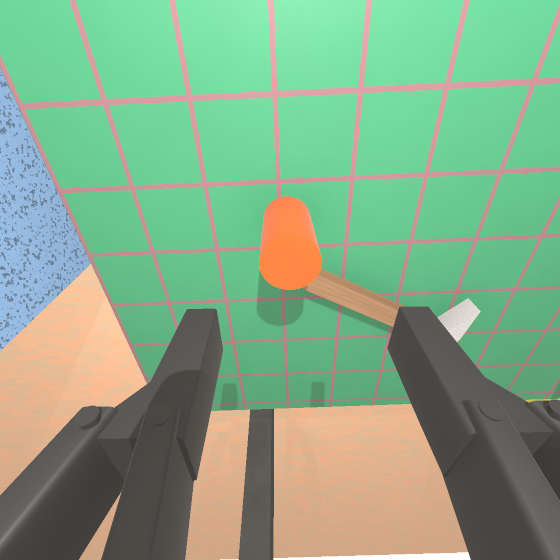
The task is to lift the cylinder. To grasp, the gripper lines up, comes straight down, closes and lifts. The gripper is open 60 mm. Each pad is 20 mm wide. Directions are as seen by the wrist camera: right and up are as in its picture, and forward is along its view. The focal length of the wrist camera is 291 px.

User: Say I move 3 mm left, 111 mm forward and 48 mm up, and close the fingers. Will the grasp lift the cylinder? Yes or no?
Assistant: Yes

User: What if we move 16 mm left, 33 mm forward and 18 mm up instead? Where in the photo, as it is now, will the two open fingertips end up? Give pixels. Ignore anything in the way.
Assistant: (199, 279) and (330, 277)

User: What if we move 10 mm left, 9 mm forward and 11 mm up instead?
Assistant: (199, 299) and (357, 297)
